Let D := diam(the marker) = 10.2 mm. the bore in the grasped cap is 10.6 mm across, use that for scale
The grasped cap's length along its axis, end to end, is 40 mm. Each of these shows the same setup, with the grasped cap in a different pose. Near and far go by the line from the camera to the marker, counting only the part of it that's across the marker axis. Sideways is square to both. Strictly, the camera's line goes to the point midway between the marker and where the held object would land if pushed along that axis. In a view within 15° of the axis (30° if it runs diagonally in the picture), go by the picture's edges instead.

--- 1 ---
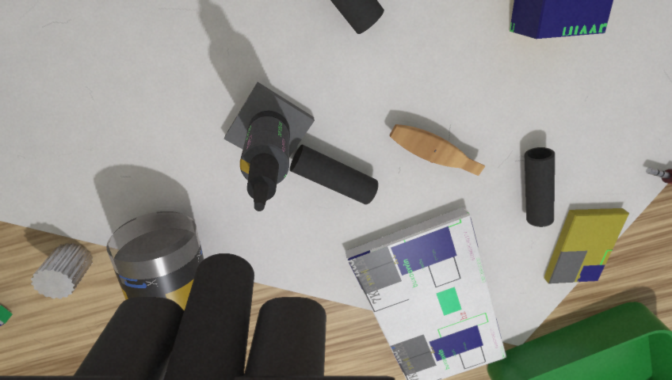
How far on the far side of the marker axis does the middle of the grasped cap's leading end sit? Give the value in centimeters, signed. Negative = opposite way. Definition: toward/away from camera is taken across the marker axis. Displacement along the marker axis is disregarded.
0.3
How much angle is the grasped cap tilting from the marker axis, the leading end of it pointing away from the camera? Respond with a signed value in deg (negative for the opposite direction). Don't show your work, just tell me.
0.1
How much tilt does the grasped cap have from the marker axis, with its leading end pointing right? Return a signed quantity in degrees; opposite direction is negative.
-0.3
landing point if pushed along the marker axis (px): (238, 212)

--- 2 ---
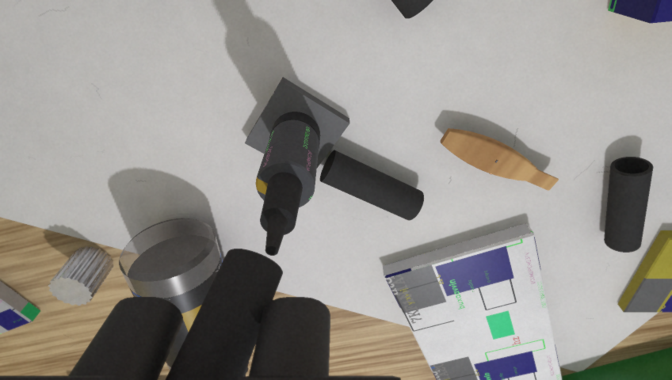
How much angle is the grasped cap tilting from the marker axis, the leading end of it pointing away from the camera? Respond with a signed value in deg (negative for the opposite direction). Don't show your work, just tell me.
-25.6
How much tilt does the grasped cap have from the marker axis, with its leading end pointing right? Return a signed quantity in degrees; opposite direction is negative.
9.7
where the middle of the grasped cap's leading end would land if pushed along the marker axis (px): (258, 250)

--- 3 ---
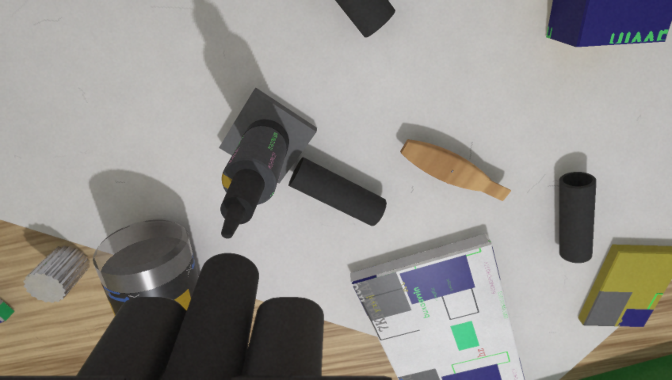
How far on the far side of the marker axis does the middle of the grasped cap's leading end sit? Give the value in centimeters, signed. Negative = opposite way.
0.2
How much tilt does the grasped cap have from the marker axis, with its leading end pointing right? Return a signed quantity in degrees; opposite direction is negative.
-3.7
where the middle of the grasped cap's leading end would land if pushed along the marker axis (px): (241, 243)

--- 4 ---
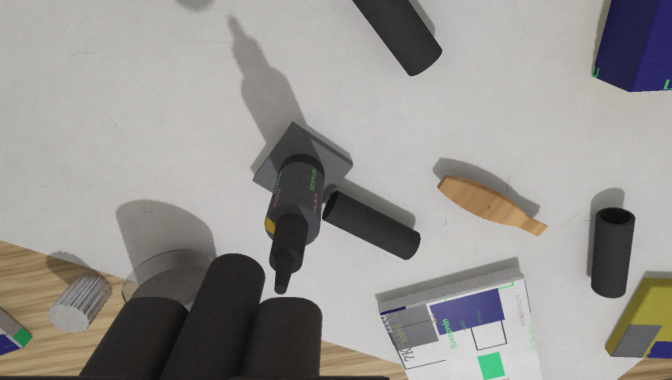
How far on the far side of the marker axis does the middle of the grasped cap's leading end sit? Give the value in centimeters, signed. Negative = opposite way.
-0.4
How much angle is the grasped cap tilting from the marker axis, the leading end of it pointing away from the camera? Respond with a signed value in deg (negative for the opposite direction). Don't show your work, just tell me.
0.0
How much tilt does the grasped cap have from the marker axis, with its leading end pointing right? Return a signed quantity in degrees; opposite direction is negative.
0.0
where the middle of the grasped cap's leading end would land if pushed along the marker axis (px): (239, 268)

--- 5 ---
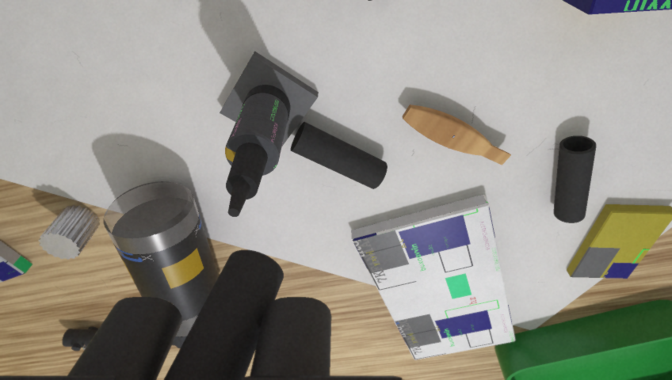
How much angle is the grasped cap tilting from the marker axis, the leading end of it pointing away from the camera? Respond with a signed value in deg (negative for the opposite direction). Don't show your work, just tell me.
-8.6
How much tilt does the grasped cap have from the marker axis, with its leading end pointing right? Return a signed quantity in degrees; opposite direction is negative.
10.5
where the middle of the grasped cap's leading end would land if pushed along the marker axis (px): (268, 213)

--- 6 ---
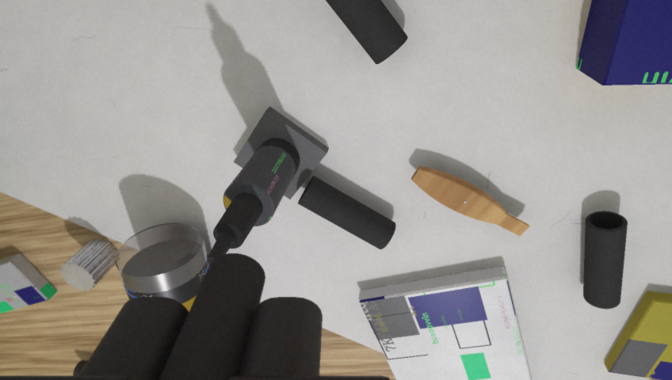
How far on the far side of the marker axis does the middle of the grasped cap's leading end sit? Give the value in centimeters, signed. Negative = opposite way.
-1.0
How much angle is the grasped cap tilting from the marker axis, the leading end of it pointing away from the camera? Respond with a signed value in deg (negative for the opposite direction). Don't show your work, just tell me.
5.3
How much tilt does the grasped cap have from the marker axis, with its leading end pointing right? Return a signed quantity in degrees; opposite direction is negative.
-6.6
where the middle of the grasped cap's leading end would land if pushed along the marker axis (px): (250, 249)

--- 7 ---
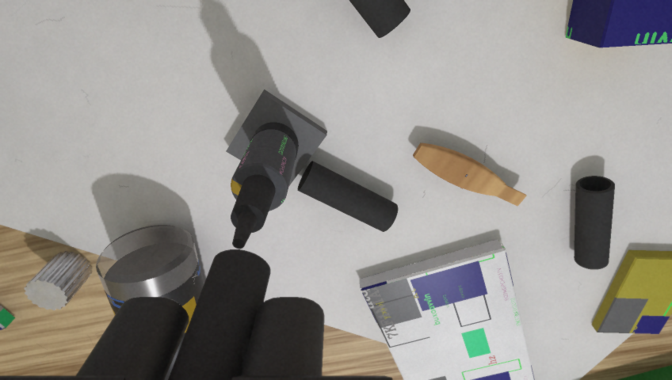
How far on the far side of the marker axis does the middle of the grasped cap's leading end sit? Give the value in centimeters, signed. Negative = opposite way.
0.0
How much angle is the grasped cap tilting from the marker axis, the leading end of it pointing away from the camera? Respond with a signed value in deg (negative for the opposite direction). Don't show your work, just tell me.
-15.0
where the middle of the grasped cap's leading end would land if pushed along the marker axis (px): (248, 247)
